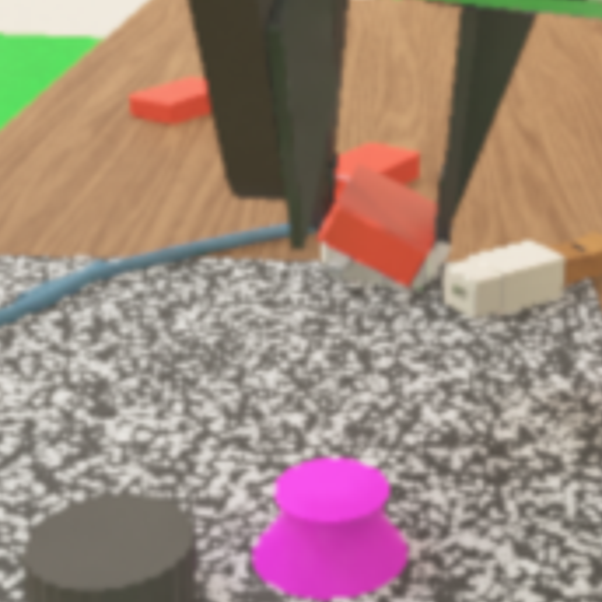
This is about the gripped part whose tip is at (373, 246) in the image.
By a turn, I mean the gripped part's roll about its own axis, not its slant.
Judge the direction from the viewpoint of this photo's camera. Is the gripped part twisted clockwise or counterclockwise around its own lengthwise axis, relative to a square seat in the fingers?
Clockwise

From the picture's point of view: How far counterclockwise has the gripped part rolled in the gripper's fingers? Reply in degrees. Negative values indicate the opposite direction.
-22

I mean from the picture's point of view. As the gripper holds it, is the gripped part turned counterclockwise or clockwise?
Clockwise

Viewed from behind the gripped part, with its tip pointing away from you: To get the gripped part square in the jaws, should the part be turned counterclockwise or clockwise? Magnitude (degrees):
Clockwise, 22 deg
